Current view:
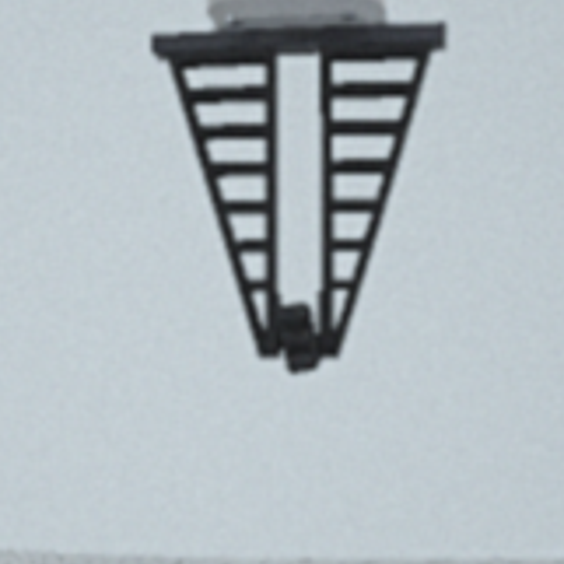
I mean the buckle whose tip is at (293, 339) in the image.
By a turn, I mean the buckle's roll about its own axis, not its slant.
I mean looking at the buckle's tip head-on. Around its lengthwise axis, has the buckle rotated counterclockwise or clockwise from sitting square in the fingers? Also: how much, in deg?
counterclockwise, 9°
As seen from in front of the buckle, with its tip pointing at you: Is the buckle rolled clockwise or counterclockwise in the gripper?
counterclockwise
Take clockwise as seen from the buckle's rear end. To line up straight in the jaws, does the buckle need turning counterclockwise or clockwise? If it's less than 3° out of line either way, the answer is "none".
counterclockwise
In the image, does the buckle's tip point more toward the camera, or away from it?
toward
